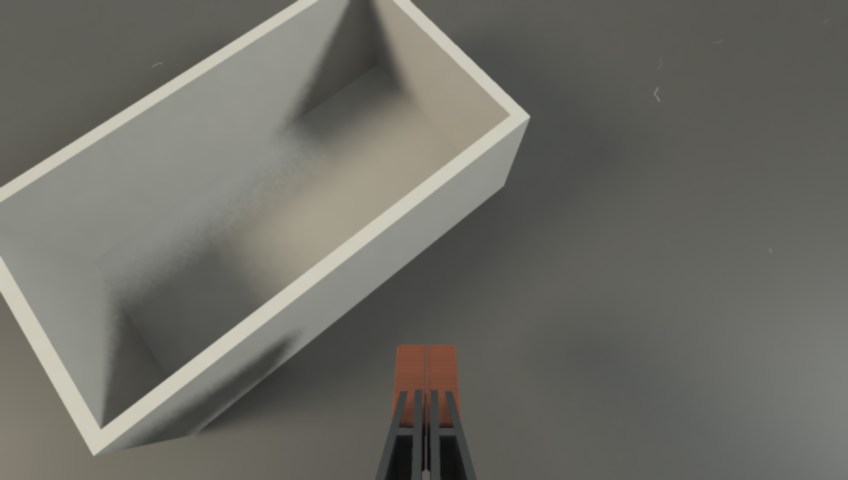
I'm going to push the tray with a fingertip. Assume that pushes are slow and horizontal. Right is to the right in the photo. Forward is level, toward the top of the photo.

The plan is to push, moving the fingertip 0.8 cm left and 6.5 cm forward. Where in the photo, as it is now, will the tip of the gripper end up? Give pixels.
(400, 143)

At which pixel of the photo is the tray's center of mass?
(284, 204)

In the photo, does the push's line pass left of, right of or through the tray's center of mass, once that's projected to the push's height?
Right of it

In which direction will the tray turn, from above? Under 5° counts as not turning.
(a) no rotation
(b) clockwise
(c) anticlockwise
c
